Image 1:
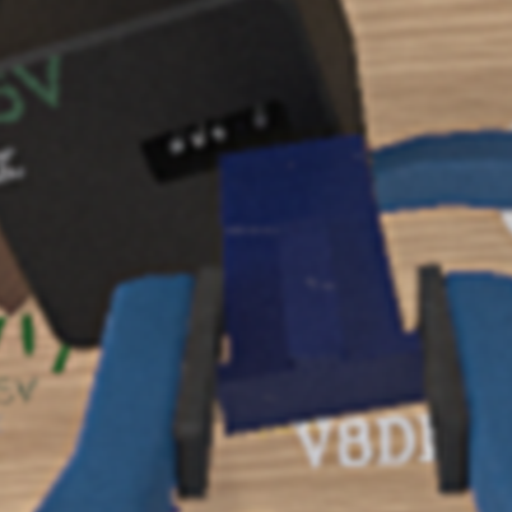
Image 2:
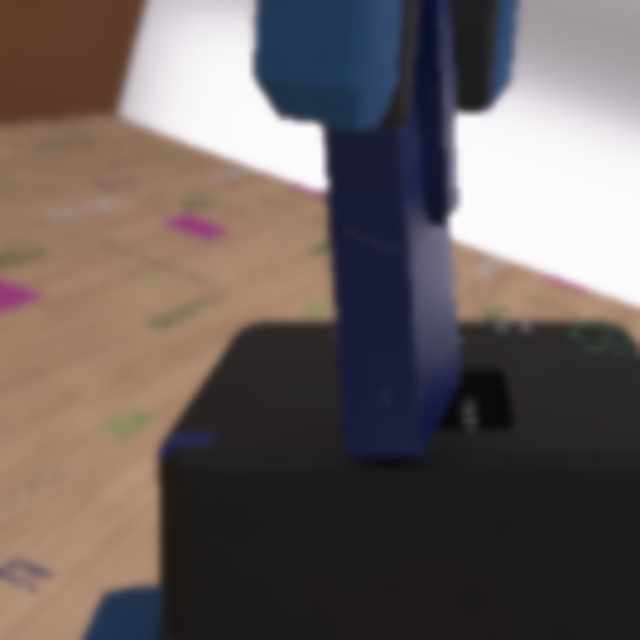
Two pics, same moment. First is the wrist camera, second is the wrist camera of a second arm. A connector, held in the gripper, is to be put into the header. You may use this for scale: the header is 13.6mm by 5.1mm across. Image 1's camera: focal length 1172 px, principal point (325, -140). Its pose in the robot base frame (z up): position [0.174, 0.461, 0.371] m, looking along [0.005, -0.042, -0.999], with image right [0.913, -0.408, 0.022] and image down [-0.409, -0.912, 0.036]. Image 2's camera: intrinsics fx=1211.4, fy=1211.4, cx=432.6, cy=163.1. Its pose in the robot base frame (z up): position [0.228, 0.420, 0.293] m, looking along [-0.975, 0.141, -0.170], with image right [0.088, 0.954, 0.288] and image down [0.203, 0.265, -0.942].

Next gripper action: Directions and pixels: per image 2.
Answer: Tilt the connector's back end 3 degrees right and 2 degrees away from the camera, pivoting on its leading end. Twist it 11 degrees counterclockwise, as seen from its back end. Shift the connector 3.9 mm right and 6.0 mm away from the camera. Then push it straight in.
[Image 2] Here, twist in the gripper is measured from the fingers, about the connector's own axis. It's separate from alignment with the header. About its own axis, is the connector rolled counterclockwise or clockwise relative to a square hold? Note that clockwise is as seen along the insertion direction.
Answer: Counterclockwise
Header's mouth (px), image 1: (218, 142)
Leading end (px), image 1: (294, 163)
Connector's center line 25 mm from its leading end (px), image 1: (321, 379)
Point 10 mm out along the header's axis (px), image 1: (212, 210)
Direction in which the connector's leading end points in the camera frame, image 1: [-0.10, -0.37, 0.92]
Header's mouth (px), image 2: (470, 396)
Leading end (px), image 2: (407, 416)
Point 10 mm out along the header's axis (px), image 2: (470, 243)
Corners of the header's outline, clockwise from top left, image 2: (430, 368), (504, 368), (517, 430), (430, 430)
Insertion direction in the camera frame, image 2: [0.00, 0.99, 0.10]
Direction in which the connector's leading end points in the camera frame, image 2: [0.06, 0.99, 0.14]
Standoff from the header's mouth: 0.6 mm
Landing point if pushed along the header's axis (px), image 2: (407, 426)
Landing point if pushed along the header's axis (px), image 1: (294, 159)
